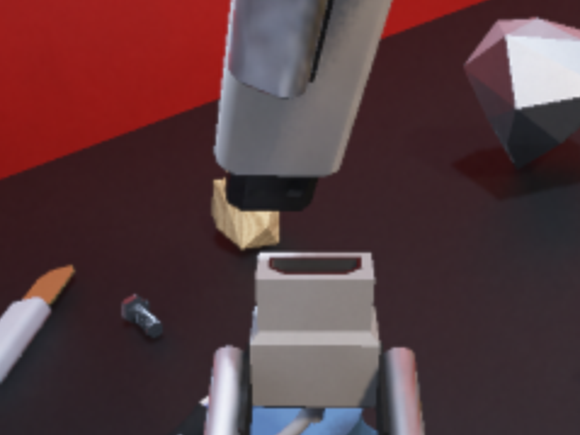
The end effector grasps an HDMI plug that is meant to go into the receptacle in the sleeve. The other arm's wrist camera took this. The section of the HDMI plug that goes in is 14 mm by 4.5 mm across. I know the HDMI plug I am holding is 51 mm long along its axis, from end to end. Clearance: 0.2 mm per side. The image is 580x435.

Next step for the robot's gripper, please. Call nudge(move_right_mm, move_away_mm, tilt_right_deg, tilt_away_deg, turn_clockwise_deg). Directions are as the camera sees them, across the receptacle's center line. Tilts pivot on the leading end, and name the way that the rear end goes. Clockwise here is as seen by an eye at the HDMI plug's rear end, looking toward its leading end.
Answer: nudge(7.5, -0.3, -11, 24, 14)

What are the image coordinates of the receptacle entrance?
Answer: (314, 265)

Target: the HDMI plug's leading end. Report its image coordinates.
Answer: (269, 202)

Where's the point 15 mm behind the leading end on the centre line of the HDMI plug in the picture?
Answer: (284, 127)

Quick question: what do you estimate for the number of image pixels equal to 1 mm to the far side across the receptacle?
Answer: 2.7

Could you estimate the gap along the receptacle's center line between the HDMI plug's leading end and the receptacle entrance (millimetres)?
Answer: 11.2 mm

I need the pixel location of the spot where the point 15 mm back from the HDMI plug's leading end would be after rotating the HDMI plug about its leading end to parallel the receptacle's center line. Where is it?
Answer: (265, 104)

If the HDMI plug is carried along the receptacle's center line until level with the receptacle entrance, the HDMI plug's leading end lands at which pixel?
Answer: (271, 265)
